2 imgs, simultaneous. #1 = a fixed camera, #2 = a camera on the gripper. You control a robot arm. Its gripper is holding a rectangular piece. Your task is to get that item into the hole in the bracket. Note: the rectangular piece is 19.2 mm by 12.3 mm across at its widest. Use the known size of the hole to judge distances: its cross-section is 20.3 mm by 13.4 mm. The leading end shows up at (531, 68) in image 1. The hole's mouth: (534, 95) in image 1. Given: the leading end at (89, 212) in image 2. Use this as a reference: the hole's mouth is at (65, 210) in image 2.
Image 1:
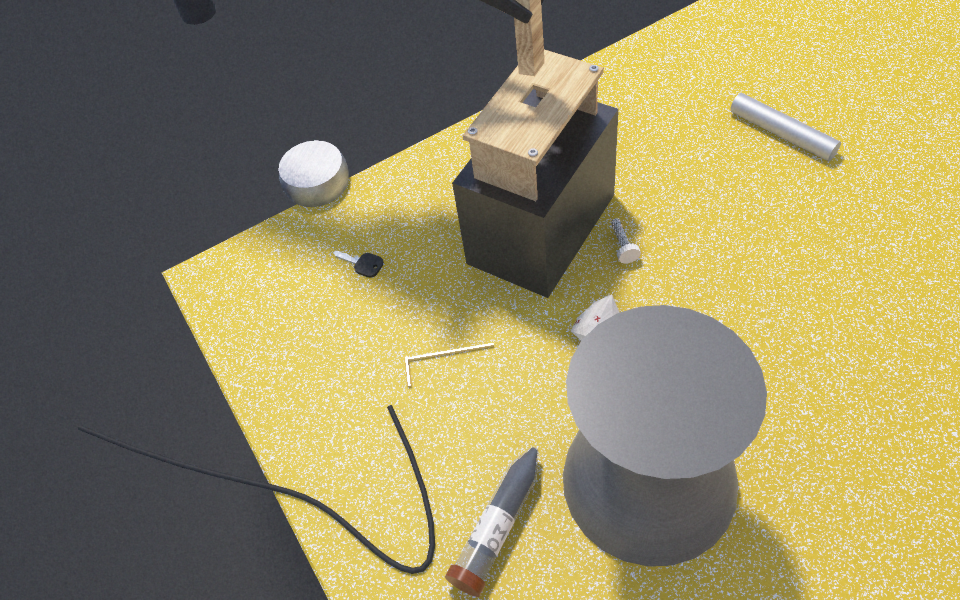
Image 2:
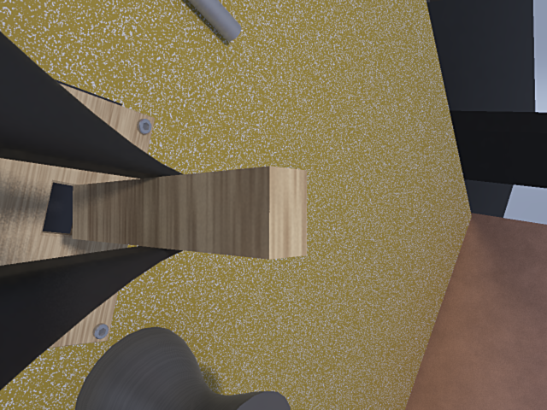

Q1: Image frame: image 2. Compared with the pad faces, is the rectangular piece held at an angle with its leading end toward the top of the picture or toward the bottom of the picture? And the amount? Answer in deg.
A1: 0°
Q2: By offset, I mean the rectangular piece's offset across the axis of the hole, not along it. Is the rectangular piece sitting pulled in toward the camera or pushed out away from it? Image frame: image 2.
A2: Pulled in toward the camera, 2.7 mm.
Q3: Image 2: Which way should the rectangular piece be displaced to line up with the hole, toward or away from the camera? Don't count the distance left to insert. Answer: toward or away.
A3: away
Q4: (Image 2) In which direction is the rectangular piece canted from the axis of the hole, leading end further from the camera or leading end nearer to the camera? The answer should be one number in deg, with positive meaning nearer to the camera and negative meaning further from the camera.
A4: -7
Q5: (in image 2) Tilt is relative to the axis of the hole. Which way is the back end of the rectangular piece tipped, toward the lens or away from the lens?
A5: Toward the lens
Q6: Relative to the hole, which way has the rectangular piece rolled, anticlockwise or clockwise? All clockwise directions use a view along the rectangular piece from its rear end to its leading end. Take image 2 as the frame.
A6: Anticlockwise
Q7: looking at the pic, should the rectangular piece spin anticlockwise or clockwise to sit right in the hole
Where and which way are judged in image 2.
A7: clockwise
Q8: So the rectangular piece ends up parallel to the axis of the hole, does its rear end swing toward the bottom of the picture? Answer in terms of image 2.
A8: Yes
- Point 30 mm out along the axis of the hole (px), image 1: (532, 62)
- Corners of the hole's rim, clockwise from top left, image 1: (532, 83), (548, 89), (535, 106), (519, 101)
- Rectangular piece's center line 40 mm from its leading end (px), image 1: (528, 16)
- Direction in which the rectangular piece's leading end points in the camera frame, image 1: [0.11, 0.70, 0.70]
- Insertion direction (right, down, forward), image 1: [0.09, 0.57, 0.82]
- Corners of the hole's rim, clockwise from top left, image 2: (53, 182), (86, 188), (75, 235), (43, 233)
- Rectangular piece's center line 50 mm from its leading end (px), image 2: (165, 212)
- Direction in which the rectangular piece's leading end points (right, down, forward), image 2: [-0.73, 0.01, 0.68]
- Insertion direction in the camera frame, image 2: [-0.78, -0.15, 0.61]
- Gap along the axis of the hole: 22.3 mm
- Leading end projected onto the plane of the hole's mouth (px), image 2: (60, 203)
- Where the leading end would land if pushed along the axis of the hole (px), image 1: (533, 92)
